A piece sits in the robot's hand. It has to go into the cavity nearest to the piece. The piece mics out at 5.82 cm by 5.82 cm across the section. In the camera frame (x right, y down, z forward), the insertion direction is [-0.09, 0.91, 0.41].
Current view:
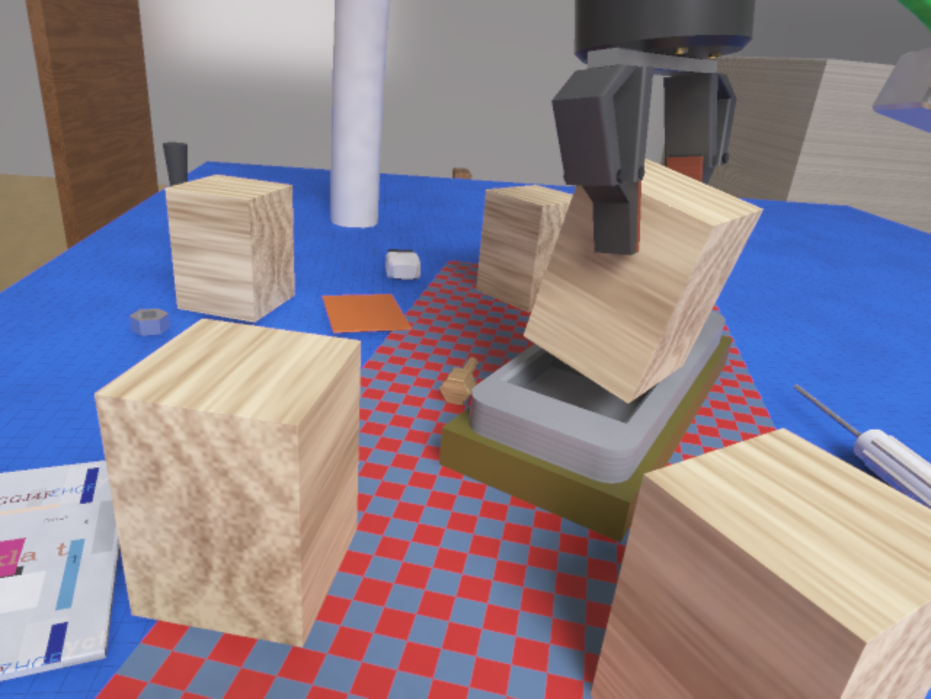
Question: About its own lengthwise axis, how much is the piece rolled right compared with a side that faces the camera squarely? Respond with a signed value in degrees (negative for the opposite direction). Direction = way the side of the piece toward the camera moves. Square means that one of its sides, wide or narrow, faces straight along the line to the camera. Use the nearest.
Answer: -20

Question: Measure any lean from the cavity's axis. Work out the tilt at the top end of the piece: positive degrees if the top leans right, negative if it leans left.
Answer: +11°

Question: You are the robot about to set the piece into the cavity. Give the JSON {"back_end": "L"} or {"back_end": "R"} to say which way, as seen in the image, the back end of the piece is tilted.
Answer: {"back_end": "R"}

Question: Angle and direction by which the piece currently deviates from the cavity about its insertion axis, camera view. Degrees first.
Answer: 9° clockwise

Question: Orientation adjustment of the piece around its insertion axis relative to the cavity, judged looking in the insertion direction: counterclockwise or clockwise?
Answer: counterclockwise

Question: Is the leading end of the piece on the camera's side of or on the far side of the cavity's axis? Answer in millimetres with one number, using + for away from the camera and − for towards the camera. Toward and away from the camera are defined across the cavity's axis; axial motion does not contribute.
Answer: -2.4

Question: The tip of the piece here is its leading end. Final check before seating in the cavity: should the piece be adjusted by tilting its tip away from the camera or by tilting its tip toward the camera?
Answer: It should be adjusted by tilting its tip 5° toward the camera.

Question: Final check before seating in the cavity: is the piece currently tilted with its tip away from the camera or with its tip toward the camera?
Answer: It is tilted with its tip 5° away from the camera.

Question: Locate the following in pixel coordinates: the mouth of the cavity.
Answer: [585, 376]

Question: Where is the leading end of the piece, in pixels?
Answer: [604, 351]

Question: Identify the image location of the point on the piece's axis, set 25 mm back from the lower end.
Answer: [624, 306]

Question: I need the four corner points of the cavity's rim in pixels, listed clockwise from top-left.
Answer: [504, 379], [554, 341], [661, 373], [623, 420]

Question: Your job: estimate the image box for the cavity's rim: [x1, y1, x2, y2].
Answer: [504, 341, 661, 420]

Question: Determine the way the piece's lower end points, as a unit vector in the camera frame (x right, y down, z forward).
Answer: [-0.25, 0.82, 0.51]

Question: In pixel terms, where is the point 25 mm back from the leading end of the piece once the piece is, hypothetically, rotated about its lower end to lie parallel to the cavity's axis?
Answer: [614, 302]

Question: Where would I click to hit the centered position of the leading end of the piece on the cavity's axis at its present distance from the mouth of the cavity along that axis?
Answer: [590, 346]

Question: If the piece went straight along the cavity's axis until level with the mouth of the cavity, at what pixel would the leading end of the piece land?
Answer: [599, 381]

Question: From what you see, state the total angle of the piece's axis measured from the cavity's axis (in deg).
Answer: 12
